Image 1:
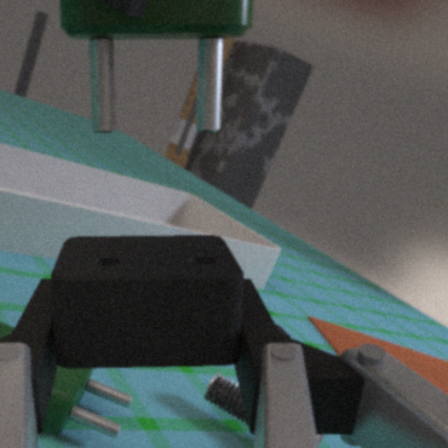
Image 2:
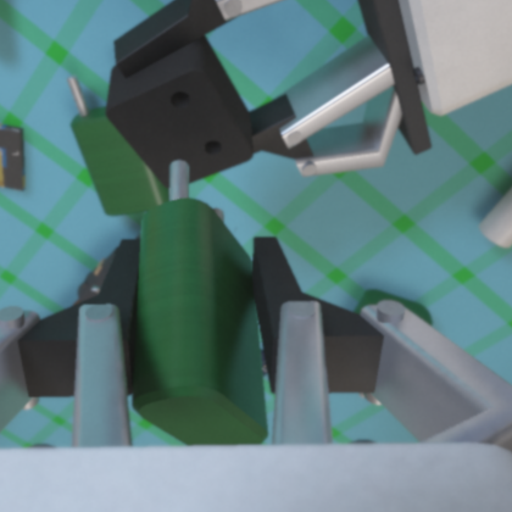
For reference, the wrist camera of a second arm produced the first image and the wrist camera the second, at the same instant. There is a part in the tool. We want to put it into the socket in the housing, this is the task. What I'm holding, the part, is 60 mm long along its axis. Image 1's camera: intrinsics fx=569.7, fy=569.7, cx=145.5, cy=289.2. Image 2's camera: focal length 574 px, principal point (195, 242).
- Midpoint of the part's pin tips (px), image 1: (156, 131)
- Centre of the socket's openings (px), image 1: (154, 261)
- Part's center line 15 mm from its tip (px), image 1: (156, 42)
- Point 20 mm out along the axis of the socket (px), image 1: (155, 158)
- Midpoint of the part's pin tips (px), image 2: (198, 190)
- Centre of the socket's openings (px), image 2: (197, 124)
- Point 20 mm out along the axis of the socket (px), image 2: (198, 176)
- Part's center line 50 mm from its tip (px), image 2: (203, 378)
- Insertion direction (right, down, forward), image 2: [-0.01, -0.78, 0.62]
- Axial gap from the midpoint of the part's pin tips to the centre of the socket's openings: 25 mm
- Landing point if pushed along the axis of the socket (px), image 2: (196, 124)
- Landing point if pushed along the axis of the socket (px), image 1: (156, 261)

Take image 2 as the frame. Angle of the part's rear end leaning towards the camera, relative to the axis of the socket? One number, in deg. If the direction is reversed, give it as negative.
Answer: 0

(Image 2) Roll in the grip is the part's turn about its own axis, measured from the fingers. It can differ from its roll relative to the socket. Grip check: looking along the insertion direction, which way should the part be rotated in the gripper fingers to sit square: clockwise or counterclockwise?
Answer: Clockwise

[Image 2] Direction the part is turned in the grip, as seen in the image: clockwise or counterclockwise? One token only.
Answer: counterclockwise

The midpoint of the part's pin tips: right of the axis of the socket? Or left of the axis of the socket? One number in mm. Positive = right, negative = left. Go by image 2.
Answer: 0

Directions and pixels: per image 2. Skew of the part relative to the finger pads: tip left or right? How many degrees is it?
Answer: 0 deg
